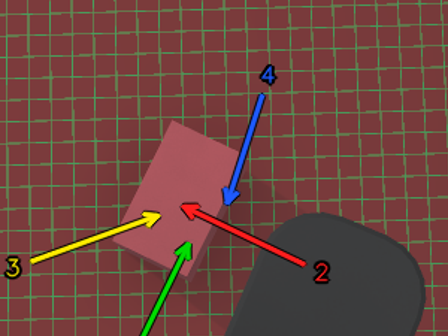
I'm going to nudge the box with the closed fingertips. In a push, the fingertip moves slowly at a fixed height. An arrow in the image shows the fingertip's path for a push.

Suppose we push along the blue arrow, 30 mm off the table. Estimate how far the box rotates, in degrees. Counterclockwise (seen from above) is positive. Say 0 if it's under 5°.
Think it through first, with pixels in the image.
The push goes from (262, 95) to (227, 202).
In the image, it goes mostly down.
The center of mass is at (181, 204).
The push's line passes right of the center of mass.
Pushing down, right of the center of mass, turns it clockwise.
Answer: -36
